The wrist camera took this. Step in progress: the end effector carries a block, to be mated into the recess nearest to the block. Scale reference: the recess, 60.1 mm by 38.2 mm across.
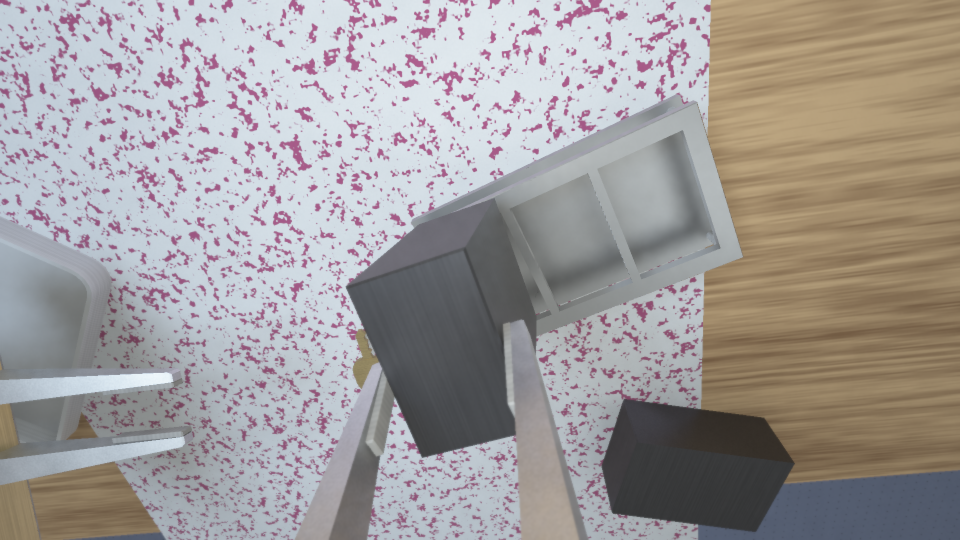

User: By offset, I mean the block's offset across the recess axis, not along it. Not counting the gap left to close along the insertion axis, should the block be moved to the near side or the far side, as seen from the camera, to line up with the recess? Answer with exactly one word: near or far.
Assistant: far
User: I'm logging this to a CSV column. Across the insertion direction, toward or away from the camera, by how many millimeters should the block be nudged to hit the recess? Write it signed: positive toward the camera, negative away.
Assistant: -12
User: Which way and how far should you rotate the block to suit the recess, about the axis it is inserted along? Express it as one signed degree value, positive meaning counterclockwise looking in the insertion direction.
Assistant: +6°
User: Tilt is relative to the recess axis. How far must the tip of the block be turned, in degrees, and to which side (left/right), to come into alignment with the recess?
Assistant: 5 degrees, left
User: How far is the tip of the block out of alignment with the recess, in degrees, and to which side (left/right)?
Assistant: 5 degrees, right
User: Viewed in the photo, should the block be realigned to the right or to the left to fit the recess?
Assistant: Right
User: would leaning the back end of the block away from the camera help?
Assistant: yes
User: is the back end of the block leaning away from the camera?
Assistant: no
